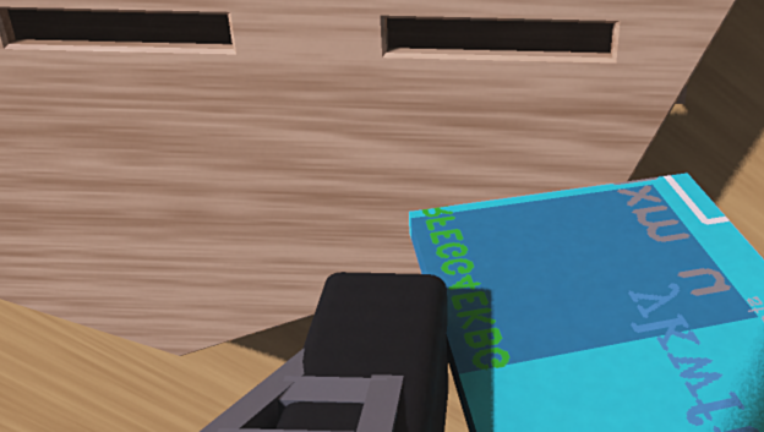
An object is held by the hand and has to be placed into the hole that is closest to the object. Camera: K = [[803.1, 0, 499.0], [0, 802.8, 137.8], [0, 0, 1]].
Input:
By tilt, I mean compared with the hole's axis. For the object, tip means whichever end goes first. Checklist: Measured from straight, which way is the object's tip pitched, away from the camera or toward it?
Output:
The tip is pitched 3° toward the camera.
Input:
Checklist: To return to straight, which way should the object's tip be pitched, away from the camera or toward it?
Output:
The tip should be pitched 3° away from the camera.
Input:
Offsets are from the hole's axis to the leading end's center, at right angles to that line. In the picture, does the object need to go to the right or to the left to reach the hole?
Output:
It needs to go to the left.
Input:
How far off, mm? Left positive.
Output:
-4.8 mm
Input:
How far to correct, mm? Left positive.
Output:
4.8 mm
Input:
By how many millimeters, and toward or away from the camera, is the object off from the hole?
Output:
3.0 mm away from the camera.
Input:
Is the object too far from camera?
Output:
Yes
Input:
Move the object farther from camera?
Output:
No
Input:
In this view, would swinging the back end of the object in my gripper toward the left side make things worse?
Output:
No
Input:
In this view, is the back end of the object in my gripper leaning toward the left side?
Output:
No
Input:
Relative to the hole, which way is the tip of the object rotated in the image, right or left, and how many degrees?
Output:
Left, 16 degrees
